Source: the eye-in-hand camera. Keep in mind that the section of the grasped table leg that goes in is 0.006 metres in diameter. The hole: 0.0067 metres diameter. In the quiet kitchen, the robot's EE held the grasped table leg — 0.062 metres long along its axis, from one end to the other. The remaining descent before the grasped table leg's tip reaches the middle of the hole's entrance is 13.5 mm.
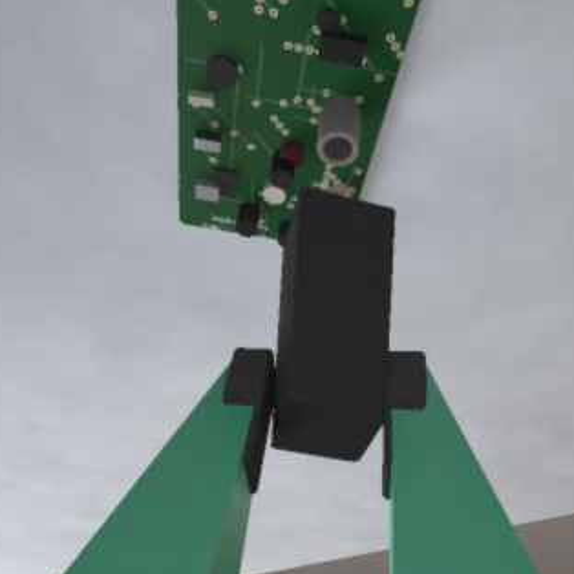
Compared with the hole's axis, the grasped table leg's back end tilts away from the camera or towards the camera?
Towards
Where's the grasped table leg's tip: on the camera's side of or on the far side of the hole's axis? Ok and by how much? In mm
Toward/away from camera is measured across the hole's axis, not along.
2.9 mm to the far side
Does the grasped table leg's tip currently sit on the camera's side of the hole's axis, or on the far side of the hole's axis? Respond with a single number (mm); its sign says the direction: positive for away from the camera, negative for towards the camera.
2.9
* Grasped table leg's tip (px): (338, 199)
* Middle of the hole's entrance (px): (338, 150)
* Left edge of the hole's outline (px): (324, 149)
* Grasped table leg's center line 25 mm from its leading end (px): (334, 278)
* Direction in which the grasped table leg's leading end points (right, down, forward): [0.05, -0.80, 0.60]
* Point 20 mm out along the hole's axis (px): (336, 209)
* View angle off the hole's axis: 38 degrees
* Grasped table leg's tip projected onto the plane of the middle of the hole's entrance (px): (340, 160)
